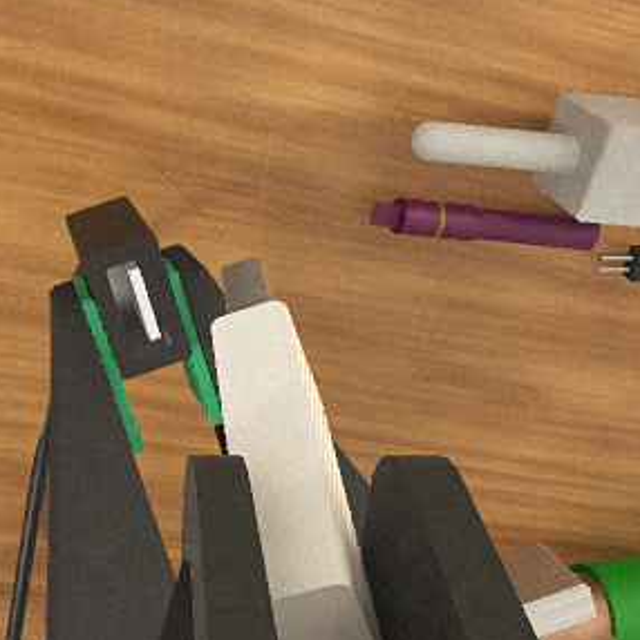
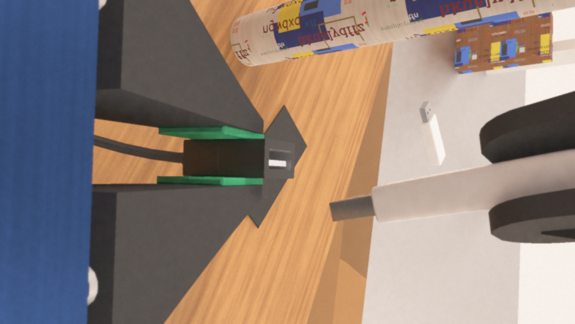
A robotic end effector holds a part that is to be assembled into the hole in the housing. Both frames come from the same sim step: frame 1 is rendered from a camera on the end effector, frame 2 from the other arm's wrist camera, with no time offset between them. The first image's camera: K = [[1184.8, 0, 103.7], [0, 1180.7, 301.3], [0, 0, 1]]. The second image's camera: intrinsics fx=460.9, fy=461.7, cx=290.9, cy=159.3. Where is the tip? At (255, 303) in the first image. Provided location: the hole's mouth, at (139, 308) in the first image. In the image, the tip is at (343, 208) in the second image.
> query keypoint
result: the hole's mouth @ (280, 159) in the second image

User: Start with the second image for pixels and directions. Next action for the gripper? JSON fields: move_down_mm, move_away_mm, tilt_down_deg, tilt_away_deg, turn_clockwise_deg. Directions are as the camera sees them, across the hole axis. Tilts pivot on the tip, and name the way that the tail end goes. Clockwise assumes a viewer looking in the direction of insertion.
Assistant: {"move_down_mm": -11.5, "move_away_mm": -2.1, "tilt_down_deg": 11, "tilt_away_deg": 13, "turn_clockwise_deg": 5}
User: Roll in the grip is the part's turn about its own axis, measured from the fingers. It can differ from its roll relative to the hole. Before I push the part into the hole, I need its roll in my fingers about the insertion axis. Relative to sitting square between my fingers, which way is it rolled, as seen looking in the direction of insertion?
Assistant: Counterclockwise
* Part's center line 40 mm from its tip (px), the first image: (307, 565)
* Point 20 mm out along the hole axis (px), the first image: (167, 363)
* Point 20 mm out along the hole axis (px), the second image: (357, 160)
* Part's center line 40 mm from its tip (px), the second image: (522, 179)
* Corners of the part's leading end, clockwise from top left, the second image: (328, 202), (353, 196), (357, 214), (332, 222)
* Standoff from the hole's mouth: 16.3 mm
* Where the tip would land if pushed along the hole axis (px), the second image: (282, 205)
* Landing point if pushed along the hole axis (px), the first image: (222, 265)
